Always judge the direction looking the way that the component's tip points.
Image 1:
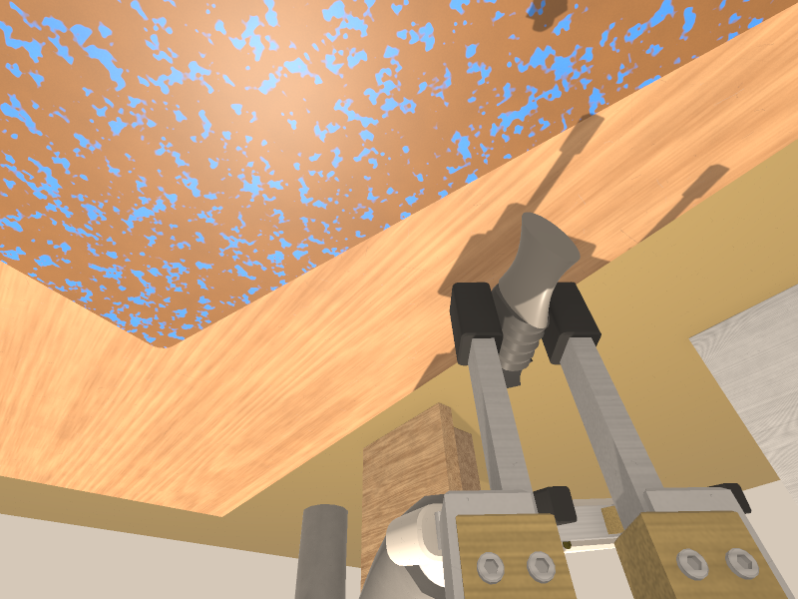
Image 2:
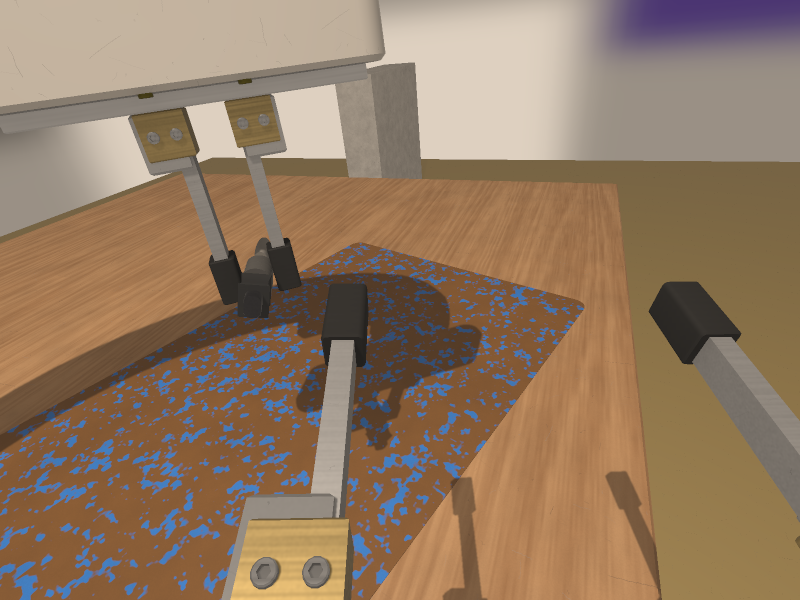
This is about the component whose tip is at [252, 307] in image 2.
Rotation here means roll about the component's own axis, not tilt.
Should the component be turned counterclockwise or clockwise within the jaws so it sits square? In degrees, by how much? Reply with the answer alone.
clockwise, 17°
